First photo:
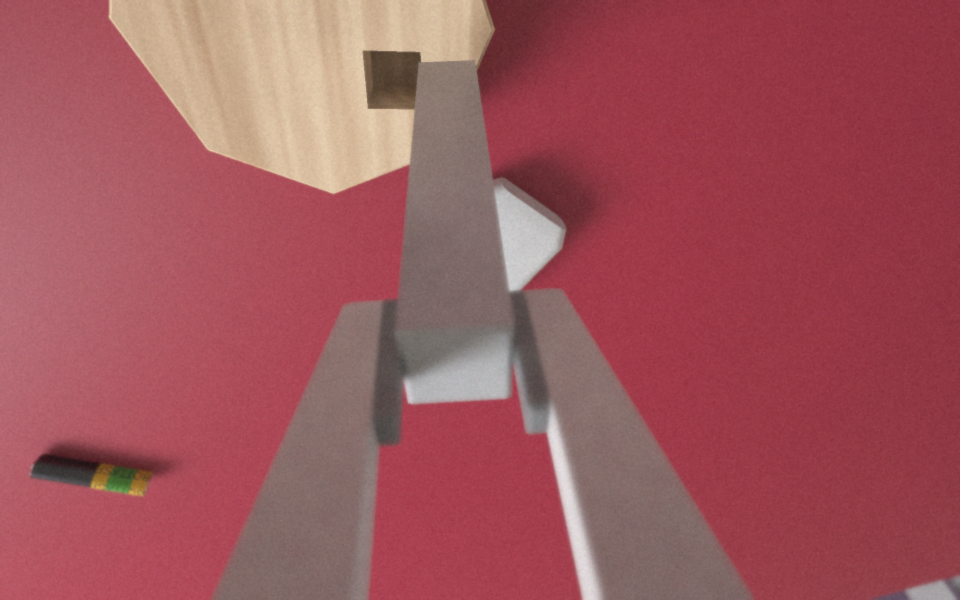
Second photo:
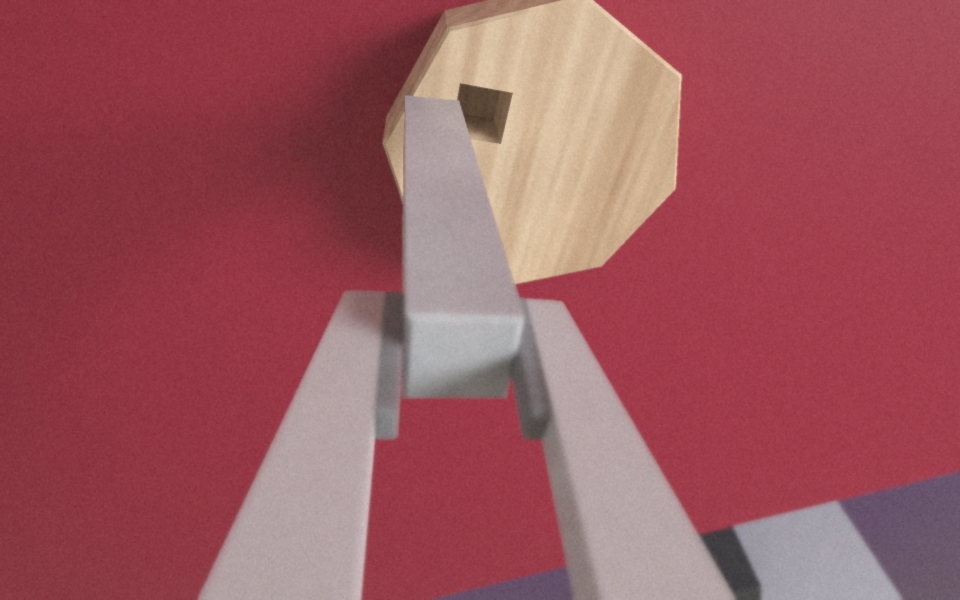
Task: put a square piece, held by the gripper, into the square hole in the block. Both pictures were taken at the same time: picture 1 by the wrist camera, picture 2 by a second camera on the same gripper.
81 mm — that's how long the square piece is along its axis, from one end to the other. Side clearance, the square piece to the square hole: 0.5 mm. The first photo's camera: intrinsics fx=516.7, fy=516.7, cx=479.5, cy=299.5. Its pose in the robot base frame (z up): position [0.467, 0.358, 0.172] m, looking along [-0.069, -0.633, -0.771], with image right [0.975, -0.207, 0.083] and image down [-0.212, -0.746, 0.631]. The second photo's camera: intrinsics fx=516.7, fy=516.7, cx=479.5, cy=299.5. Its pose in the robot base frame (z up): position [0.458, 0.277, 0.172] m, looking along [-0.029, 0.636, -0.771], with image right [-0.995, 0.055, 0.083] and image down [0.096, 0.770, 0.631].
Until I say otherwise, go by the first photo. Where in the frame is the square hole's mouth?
(393, 81)
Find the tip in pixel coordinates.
(448, 88)
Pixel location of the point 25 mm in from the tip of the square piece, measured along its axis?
(450, 138)
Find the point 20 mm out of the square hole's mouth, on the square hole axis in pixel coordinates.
(388, 110)
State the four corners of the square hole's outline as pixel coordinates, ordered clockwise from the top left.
(362, 50), (420, 51), (422, 109), (367, 108)
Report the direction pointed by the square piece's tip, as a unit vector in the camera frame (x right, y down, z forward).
[-0.06, -0.68, 0.73]
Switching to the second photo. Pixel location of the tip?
(430, 124)
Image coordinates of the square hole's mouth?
(481, 114)
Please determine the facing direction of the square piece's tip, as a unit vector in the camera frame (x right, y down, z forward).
[-0.12, -0.59, 0.80]
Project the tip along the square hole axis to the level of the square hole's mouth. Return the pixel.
(430, 111)
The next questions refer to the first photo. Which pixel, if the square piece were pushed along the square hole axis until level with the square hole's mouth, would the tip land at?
(447, 76)
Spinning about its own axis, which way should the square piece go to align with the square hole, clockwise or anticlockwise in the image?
It should go clockwise.
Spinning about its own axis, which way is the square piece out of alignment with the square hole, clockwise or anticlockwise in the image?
It's out anticlockwise.
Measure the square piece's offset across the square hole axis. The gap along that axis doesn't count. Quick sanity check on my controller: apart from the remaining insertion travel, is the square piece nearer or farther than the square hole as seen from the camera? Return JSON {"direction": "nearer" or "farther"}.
{"direction": "nearer"}
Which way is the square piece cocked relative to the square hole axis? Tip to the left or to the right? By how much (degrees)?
1.2 deg right
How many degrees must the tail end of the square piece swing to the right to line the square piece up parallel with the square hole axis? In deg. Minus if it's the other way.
1.2
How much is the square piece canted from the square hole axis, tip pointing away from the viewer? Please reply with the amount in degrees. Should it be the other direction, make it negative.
-3.5
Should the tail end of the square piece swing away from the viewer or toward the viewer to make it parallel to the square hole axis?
Toward
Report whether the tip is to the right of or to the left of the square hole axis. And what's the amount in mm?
12.6 mm right
